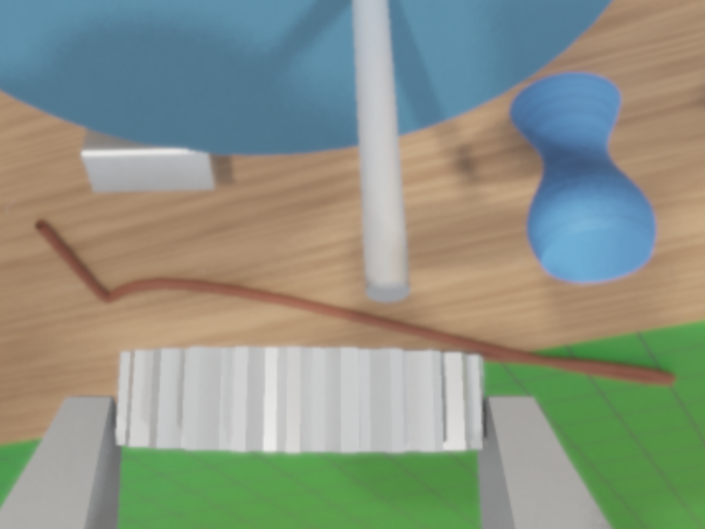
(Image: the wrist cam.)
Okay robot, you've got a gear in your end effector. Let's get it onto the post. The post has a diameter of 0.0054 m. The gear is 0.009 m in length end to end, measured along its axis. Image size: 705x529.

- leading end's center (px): (300, 356)
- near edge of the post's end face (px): (388, 281)
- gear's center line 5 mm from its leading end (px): (300, 406)
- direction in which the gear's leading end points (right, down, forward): [0.01, -0.94, 0.33]
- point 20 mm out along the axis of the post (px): (398, 459)
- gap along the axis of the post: 13.0 mm
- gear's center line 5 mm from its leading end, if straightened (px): (300, 403)
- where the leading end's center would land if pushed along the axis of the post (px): (300, 248)
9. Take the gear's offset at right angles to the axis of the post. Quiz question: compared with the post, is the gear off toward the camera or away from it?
Toward it
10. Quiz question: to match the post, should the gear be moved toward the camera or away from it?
Away from it
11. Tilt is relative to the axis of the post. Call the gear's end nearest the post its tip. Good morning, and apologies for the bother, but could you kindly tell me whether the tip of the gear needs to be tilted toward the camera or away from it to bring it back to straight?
Away
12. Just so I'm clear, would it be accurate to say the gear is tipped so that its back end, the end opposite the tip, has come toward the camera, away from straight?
No
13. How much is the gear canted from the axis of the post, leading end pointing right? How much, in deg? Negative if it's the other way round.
2
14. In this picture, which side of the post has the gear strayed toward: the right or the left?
It has strayed toward the left.
